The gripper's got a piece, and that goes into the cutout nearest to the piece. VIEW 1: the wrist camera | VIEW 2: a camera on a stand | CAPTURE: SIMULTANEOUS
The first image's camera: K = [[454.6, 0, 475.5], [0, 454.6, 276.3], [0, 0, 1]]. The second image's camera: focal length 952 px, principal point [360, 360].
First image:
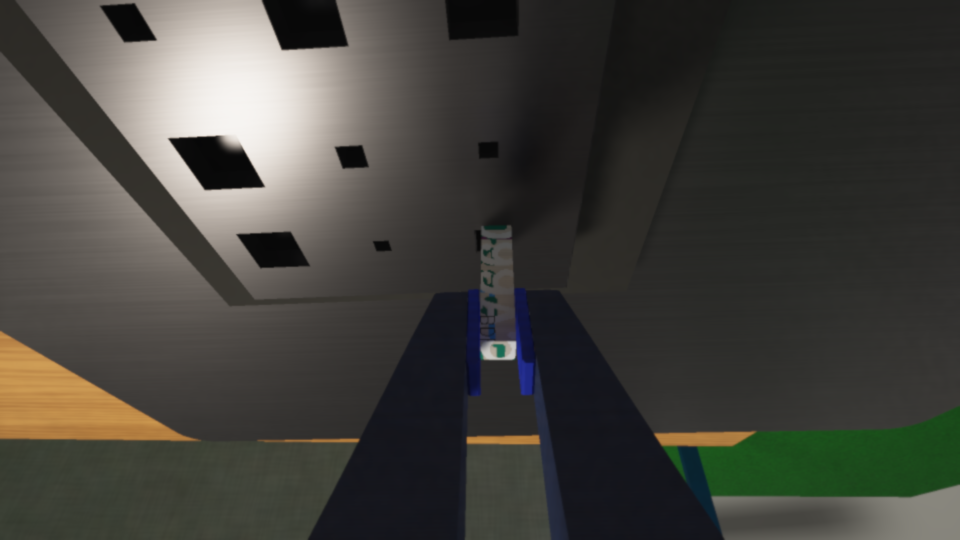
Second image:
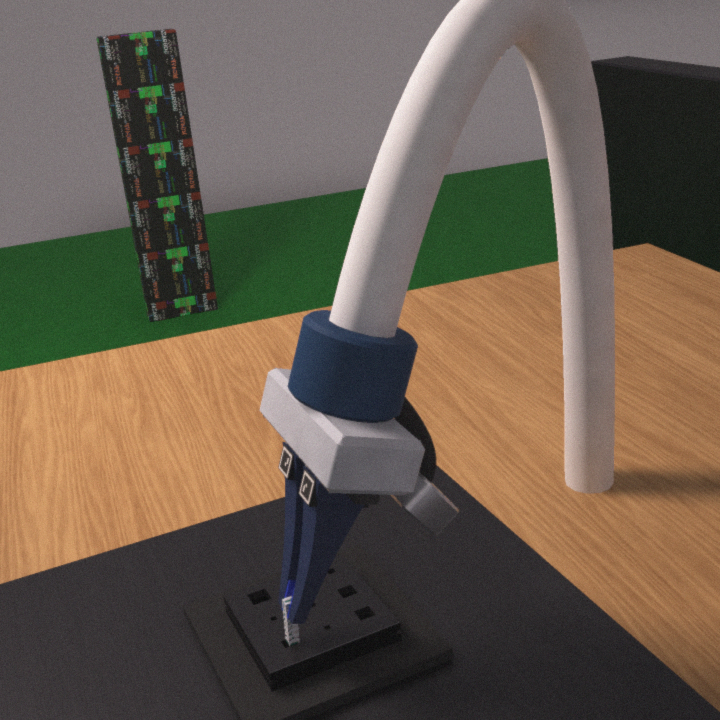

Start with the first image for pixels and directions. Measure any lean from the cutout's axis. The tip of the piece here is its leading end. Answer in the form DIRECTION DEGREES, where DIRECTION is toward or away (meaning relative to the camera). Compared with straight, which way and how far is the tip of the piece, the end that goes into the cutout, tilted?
away 2
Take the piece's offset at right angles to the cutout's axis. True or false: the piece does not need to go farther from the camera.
False
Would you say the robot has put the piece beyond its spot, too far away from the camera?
No
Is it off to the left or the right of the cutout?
right
